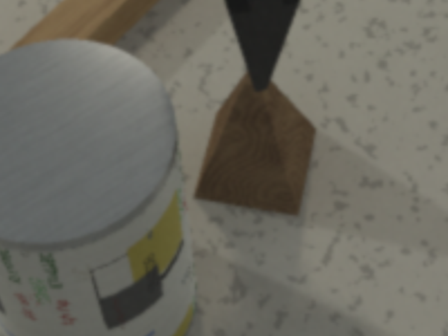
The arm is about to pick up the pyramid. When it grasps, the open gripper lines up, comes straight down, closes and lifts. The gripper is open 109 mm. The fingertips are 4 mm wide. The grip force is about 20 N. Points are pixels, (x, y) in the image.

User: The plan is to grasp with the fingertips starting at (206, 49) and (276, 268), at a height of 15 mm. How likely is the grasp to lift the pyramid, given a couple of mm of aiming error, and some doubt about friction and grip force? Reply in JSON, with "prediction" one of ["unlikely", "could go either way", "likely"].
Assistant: {"prediction": "could go either way"}
